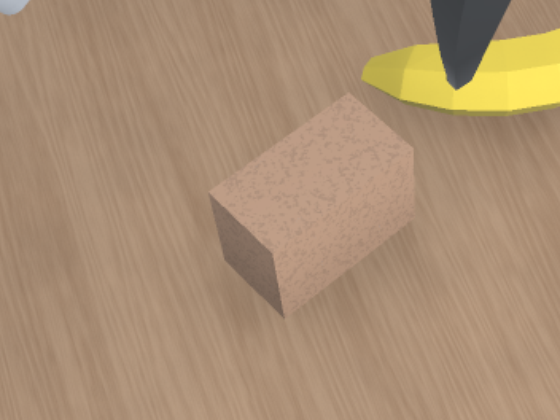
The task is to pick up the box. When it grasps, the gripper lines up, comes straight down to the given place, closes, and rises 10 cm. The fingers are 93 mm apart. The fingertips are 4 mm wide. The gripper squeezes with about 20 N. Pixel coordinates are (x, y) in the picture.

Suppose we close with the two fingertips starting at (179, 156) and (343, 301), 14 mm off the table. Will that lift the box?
Yes.
